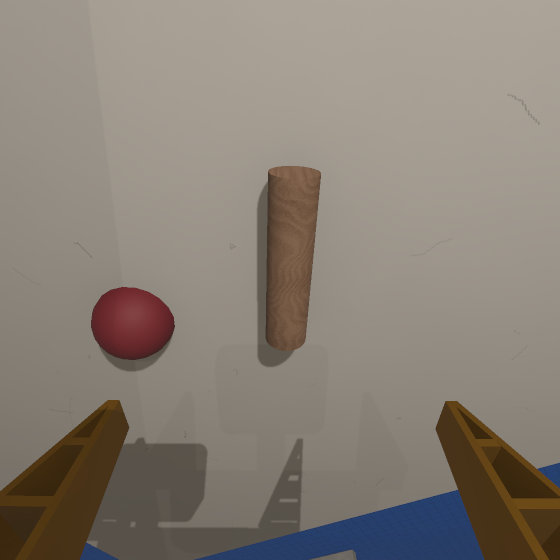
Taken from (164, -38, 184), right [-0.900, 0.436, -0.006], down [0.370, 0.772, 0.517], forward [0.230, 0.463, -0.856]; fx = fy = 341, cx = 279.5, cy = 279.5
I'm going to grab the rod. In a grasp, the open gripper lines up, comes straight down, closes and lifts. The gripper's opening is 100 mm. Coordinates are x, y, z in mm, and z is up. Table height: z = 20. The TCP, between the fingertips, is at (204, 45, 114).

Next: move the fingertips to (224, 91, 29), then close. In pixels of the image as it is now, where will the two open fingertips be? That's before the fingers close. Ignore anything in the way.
(202, 347) and (368, 348)

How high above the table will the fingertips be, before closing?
9 mm

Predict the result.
The fingers miss it, and close on air.
